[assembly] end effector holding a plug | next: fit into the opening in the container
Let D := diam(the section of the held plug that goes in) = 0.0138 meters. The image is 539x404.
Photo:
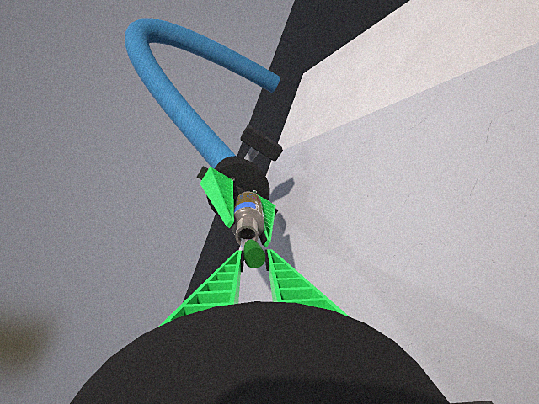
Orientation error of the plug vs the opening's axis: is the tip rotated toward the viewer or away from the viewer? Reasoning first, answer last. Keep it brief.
Tip at (251, 246)
20 mm back along its center line: (254, 255)
If it were straight, that would be at (251, 257)
The difference has a component of 2.1 px toward the viewer
At about 1.32 px/mm, that's 2.1 / 1.32 = 1.6 mm
Its tail end leans asin(1.6 / 20) = 5° that way, so its tip points away from the viewer
Final answer: Away
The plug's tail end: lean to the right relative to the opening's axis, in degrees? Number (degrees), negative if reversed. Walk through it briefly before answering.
Tip at (251, 246)
20 mm back along its center line: (254, 255)
If it were straight, that would be at (251, 257)
The difference has a component of 3.0 px to the right
At about 1.43 px/mm, that's 3.0 / 1.43 = 2.1 mm
Its tail end leans asin(2.1 / 20) = 6° that way, so its tip points to the left
Final answer: 6
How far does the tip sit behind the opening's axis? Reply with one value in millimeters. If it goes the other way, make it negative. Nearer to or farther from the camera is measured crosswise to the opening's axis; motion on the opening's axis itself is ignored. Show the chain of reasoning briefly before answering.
Tip at (251, 246), opening at (246, 236)
Gap along the axis ≈ 12.7 mm
Pushed straight in, it lands at (251, 239)
Its miss has a component of 3.2 px away from the viewer
Scale that way ≈ 1.15 px/mm
Offset = 3.2 / 1.15 = 2.8 mm
Final answer: 2.8
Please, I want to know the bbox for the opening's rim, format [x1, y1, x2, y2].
[237, 228, 255, 245]
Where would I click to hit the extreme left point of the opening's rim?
(237, 236)
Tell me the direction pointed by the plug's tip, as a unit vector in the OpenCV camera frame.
[-0.17, -0.16, 0.97]
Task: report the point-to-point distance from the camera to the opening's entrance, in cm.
22.1 cm
